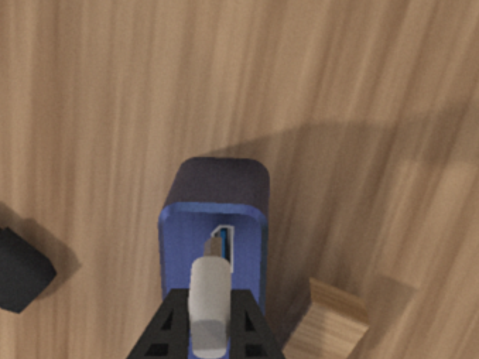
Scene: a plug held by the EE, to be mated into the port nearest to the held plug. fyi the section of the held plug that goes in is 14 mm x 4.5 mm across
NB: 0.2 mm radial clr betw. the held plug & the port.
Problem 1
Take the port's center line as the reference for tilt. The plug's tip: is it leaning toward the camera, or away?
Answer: toward
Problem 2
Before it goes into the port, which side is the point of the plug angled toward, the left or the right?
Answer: It's angled toward the left.
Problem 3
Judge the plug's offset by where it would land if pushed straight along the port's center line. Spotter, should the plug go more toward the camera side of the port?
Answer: No
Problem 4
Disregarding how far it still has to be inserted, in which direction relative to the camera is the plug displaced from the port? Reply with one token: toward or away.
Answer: toward
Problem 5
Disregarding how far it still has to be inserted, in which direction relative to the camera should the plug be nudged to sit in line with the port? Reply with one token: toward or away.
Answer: away
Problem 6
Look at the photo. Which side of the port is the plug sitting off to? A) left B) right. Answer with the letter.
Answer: A
